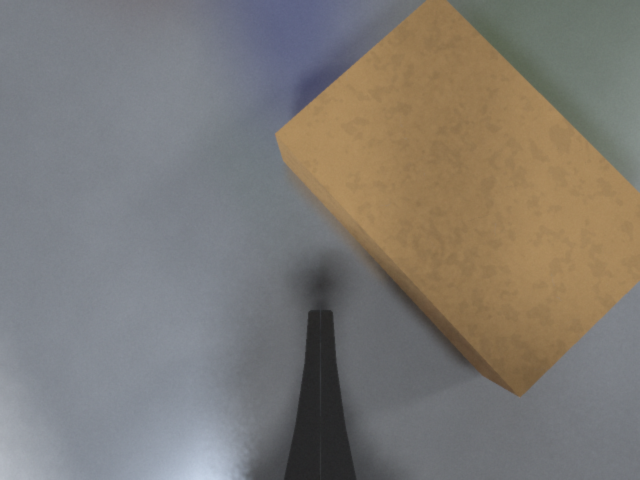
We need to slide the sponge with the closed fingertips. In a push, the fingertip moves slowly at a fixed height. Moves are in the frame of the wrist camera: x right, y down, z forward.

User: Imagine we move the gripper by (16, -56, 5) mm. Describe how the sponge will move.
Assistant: It slides, and turns clockwise by about 25° (seen from above).

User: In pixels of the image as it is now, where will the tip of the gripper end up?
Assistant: (370, 138)

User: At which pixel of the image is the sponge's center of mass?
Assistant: (460, 194)

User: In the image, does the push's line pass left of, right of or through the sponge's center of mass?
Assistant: Left of it

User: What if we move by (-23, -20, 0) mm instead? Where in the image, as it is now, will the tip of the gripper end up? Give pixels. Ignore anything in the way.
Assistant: (241, 253)
